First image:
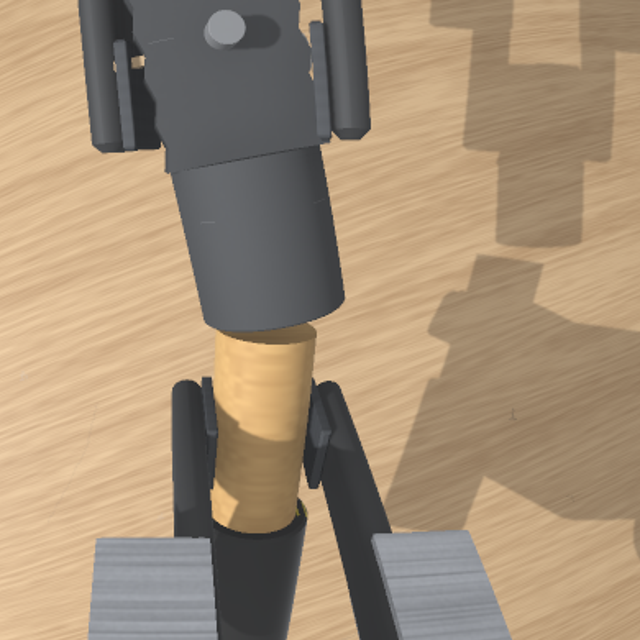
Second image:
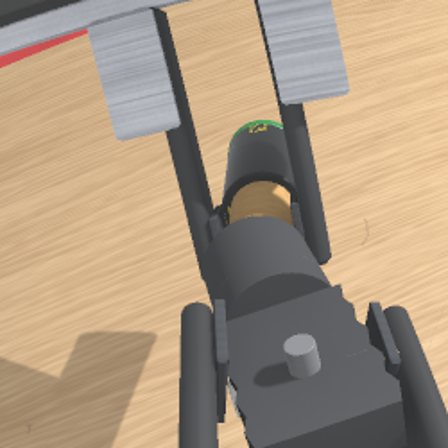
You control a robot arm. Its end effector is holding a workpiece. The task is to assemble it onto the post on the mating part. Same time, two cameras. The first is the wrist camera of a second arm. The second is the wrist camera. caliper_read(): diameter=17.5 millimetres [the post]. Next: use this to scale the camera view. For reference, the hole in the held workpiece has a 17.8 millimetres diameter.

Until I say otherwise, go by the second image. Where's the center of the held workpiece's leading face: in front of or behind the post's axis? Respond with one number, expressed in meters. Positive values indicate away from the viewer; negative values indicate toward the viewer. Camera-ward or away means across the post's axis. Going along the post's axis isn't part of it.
-0.0086

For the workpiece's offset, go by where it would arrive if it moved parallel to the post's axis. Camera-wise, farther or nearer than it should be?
Nearer

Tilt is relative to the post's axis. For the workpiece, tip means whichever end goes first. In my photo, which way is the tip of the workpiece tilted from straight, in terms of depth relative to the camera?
Away from the camera

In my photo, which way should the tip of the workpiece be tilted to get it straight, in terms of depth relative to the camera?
Toward the camera

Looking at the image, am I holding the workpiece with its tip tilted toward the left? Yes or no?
Yes

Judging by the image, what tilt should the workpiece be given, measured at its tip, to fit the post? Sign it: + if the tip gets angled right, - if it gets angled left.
13.2°
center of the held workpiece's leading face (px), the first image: (274, 307)
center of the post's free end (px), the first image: (266, 327)
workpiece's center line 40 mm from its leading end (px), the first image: (220, 52)
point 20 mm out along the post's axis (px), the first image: (272, 212)
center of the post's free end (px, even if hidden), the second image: (262, 283)
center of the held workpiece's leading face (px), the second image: (255, 264)
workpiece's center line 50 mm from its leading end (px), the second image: (325, 424)
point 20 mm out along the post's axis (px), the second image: (260, 337)
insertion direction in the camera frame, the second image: [0.10, -0.61, 0.79]
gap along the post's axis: 0.0061 m
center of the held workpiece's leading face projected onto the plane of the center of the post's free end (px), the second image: (256, 249)
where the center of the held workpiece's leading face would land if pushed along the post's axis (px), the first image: (271, 344)
